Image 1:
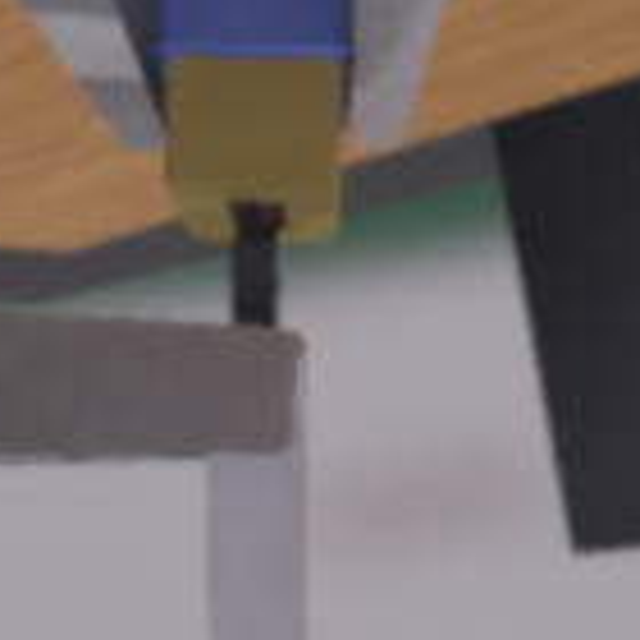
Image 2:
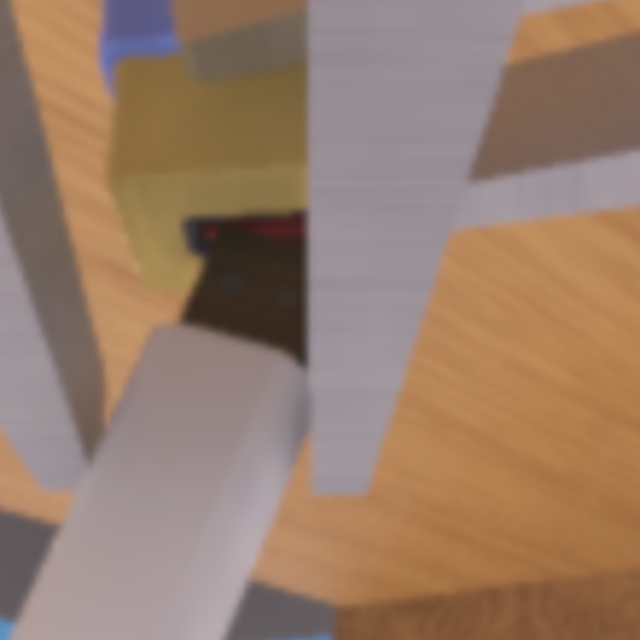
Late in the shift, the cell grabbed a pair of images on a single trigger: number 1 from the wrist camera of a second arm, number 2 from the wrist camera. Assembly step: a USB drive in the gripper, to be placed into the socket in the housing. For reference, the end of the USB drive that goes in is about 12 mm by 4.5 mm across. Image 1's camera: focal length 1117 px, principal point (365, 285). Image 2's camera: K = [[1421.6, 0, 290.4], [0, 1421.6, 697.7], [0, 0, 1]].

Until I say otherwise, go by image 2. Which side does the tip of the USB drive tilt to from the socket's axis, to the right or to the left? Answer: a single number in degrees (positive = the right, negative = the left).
20
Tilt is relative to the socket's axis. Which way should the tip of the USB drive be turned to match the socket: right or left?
Left
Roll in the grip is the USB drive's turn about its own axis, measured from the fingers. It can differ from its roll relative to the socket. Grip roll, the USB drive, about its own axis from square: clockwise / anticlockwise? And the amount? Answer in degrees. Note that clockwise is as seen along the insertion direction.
7 deg anticlockwise
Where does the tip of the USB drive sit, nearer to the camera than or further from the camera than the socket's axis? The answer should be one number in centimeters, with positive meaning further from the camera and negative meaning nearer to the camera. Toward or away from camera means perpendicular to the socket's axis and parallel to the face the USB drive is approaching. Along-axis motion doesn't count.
0.0
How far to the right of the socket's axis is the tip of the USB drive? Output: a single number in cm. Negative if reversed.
0.3
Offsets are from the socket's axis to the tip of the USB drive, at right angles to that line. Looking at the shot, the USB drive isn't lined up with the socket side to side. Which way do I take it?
Left
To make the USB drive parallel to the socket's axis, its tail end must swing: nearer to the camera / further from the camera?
Nearer
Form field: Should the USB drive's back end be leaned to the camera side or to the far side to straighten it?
The back end should be leaned 3° to the camera side.
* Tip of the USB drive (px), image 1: (256, 231)
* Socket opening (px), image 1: (258, 217)
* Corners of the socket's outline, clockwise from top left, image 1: (231, 202), (278, 203), (282, 230), (239, 229)
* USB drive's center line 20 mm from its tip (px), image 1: (258, 418)
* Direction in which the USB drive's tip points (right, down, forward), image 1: [0.01, -0.98, -0.17]
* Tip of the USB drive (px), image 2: (285, 252)
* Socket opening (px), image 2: (257, 233)
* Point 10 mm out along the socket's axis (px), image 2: (254, 330)
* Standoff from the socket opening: 0.2 cm
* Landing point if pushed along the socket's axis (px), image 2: (286, 232)
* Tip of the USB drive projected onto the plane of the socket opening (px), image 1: (256, 211)
